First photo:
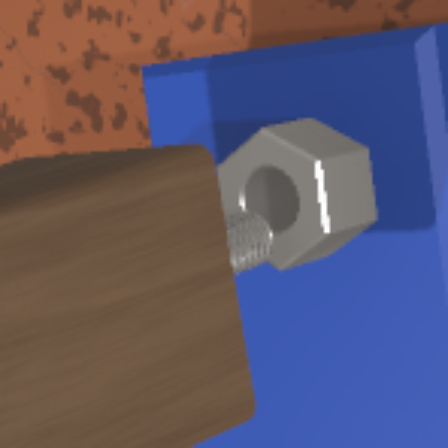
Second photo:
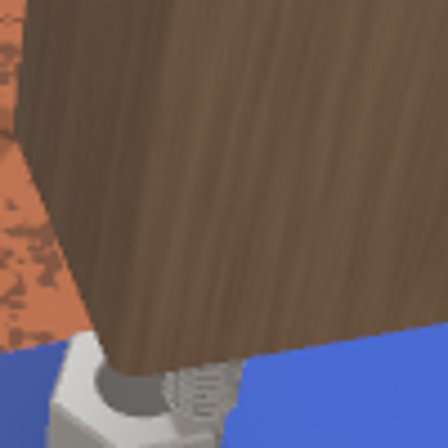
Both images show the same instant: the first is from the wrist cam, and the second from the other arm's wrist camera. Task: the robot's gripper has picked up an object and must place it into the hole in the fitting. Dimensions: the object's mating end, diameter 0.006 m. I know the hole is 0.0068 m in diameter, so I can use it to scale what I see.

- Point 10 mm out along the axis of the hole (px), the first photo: (209, 215)
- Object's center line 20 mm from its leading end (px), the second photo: (236, 208)
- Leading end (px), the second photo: (199, 393)
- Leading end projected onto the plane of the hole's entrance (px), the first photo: (253, 237)
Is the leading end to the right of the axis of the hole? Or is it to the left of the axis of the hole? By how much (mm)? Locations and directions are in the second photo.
Right, 4.6 mm
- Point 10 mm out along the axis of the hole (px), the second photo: (148, 293)
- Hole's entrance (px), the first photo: (269, 200)
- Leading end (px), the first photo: (252, 237)
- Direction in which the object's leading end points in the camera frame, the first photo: [0.75, -0.20, 0.63]
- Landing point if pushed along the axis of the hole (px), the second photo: (199, 396)
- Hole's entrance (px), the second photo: (141, 381)
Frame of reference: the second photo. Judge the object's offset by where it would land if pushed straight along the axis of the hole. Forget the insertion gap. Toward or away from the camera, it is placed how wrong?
Too much toward the camera
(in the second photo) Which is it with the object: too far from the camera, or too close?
Too close to the camera, 0.9 mm.
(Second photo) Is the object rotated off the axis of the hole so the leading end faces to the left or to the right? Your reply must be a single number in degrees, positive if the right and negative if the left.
-3.2
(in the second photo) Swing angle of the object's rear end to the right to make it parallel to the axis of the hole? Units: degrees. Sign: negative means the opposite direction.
-3.2
